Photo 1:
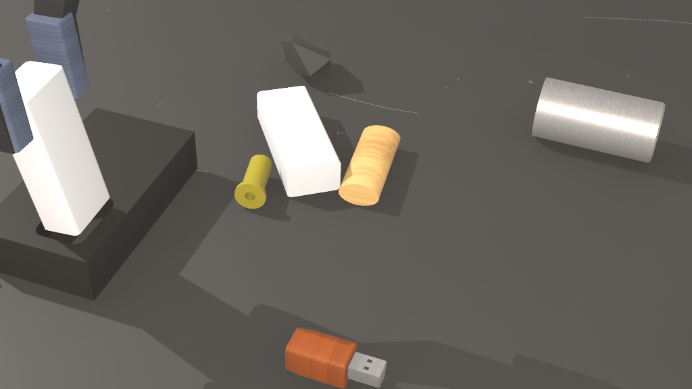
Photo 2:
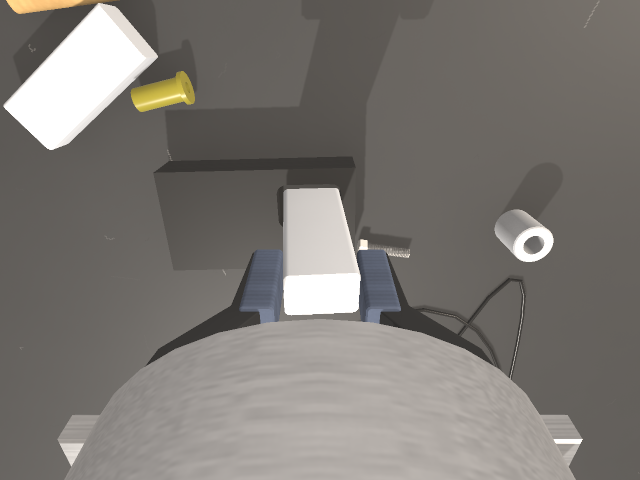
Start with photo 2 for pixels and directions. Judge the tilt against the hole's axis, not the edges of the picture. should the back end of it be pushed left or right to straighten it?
left

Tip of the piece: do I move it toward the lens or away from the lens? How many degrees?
Away from the lens, 7°

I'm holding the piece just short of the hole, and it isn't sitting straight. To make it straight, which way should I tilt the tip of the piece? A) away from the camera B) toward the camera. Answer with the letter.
A

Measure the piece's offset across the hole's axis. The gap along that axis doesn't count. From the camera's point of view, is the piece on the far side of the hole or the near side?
The near side

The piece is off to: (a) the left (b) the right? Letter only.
b

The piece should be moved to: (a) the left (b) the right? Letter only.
a

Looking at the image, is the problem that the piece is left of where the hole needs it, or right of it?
It's right of it.
